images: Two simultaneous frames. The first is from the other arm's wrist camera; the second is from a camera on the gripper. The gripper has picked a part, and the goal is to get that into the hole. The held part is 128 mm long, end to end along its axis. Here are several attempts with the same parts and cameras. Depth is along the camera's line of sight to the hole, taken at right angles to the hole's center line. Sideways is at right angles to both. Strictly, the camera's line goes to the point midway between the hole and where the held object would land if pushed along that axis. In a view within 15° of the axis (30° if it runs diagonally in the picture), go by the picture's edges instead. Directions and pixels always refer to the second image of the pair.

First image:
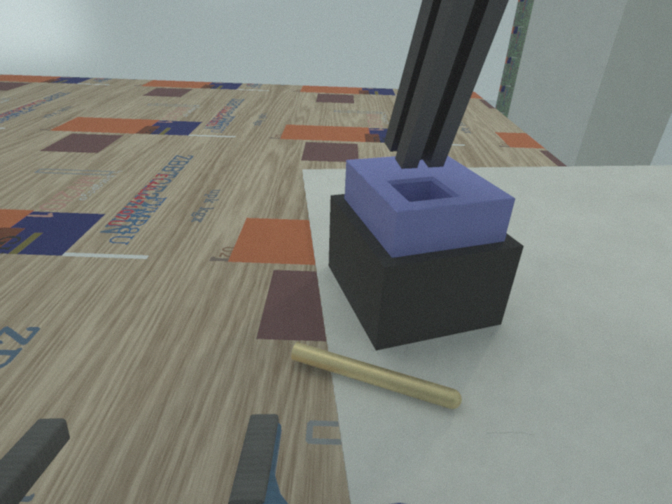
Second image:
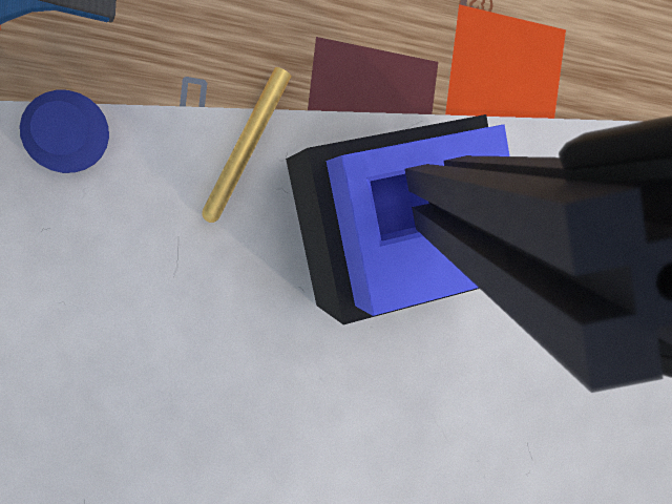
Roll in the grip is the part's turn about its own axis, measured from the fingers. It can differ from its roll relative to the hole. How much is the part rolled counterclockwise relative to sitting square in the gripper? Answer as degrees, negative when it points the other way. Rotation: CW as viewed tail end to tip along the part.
-12
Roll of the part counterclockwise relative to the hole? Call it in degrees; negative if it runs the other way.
1
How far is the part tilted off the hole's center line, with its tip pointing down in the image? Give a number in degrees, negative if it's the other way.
-5
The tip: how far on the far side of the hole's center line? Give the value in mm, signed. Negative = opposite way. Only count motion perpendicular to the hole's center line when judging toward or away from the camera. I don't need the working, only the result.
7

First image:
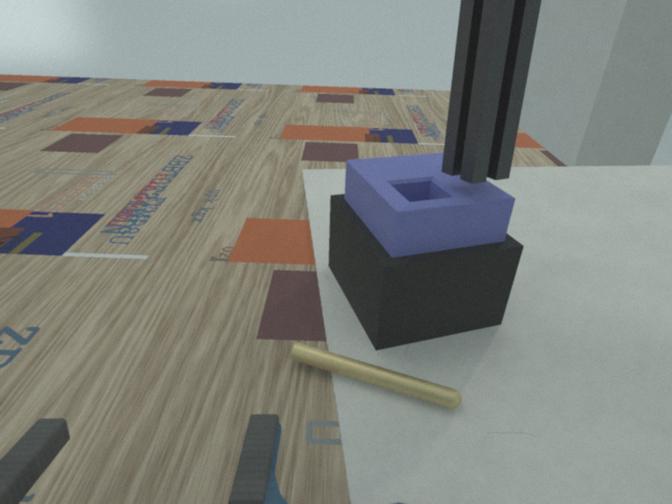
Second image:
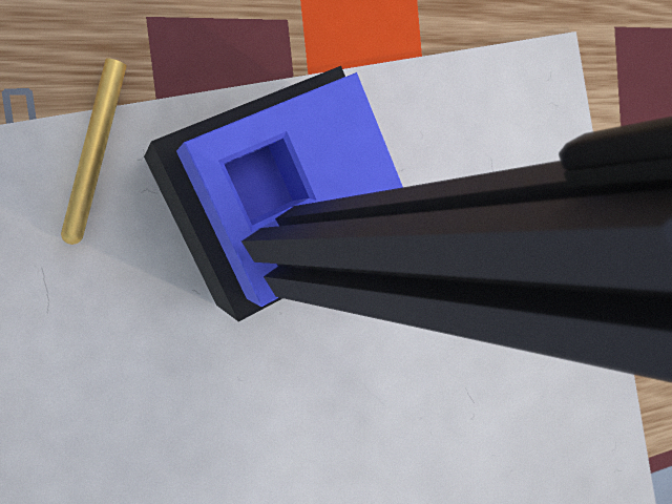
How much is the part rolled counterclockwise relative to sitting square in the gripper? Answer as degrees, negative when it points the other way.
7
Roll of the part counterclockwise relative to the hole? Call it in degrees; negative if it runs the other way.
7
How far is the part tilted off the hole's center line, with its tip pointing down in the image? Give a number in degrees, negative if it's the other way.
2
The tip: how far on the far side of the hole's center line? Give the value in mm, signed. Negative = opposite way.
2

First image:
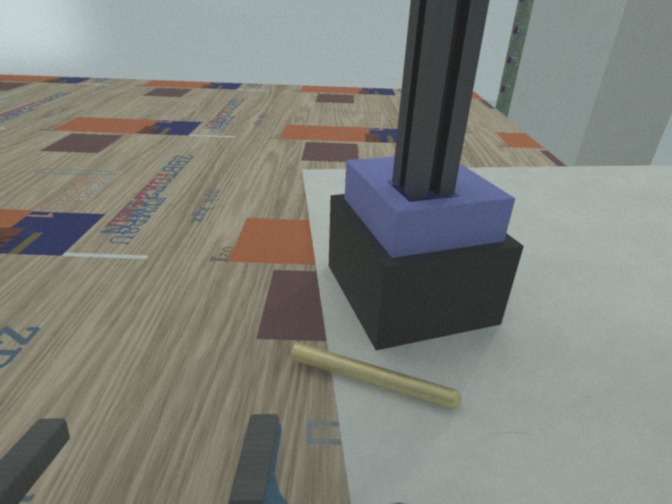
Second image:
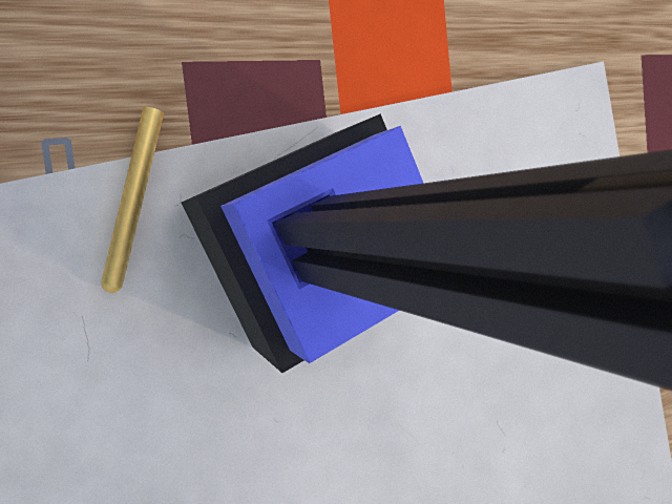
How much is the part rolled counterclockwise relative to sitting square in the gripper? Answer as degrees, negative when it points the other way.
0
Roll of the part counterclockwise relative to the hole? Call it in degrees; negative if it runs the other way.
0
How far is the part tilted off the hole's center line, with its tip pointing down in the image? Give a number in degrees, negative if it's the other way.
0
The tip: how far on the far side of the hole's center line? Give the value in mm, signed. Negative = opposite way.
0

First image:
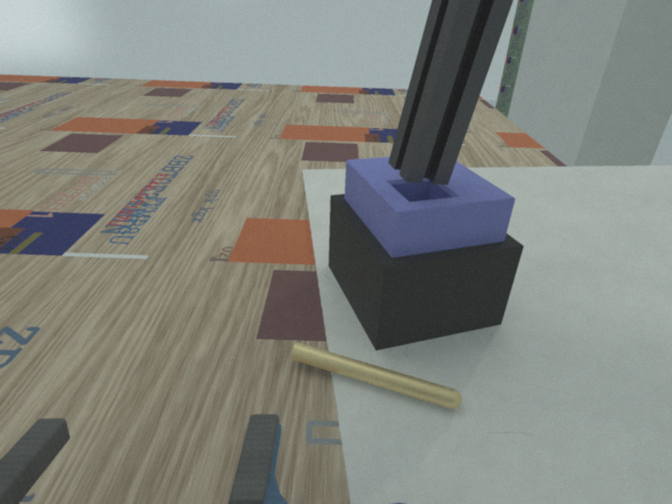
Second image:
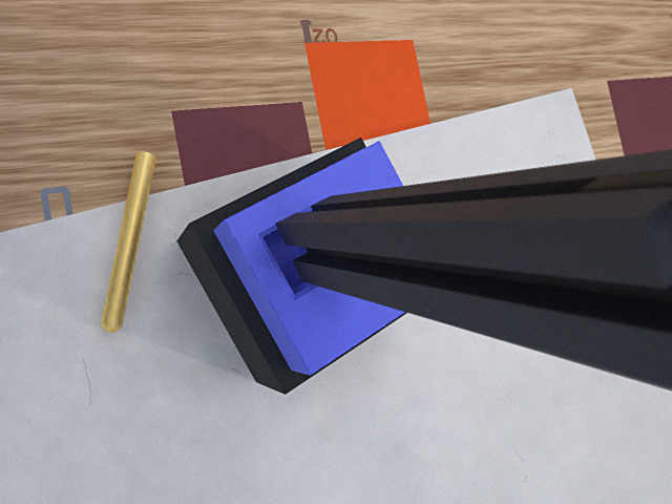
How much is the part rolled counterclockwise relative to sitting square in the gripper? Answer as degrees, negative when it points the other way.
0
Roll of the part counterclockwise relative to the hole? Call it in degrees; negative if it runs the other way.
-2
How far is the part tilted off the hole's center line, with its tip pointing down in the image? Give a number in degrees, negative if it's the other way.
-9
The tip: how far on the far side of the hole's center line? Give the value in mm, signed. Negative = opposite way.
2
